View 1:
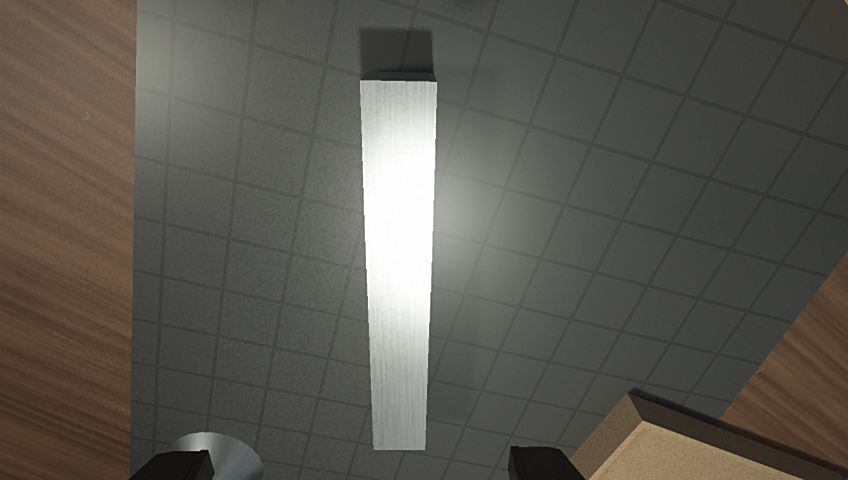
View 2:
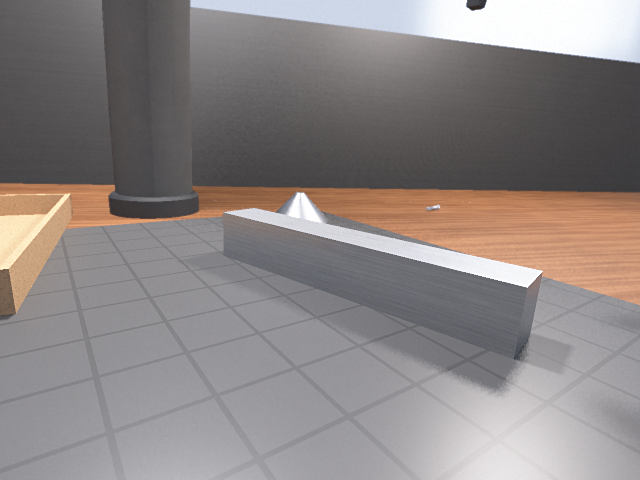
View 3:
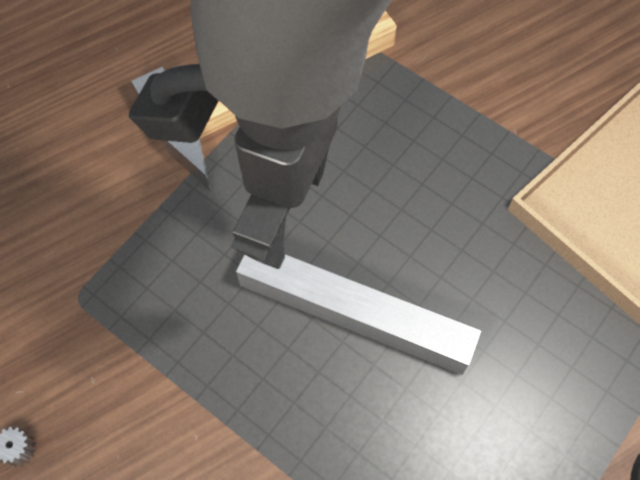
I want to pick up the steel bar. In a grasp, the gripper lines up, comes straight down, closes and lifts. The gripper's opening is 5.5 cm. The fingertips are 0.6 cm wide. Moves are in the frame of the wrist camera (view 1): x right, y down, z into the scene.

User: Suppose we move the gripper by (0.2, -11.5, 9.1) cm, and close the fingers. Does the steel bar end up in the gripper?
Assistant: No

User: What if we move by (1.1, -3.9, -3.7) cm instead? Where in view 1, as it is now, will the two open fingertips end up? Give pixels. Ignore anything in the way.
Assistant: (158, 254) and (674, 252)

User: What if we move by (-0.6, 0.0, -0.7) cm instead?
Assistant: (158, 479) and (480, 474)

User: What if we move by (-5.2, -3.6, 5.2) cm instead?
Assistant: (121, 254) and (305, 254)
